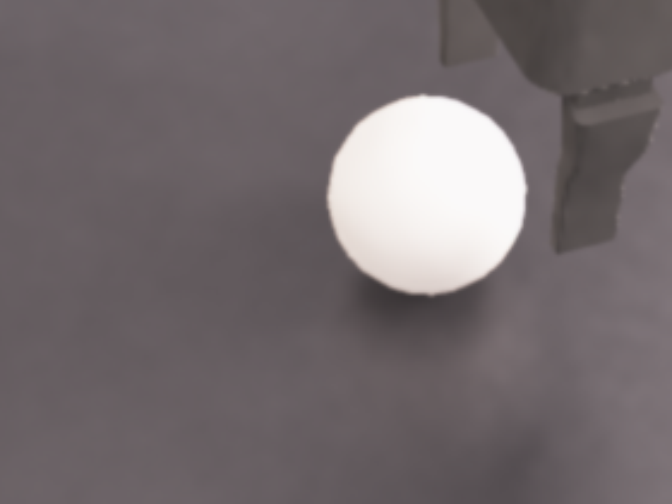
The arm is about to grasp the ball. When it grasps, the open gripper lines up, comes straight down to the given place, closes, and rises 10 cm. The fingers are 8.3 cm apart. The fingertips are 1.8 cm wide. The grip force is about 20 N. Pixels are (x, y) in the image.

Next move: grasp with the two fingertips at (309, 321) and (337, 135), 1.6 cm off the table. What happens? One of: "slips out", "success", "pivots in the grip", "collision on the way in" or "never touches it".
slips out
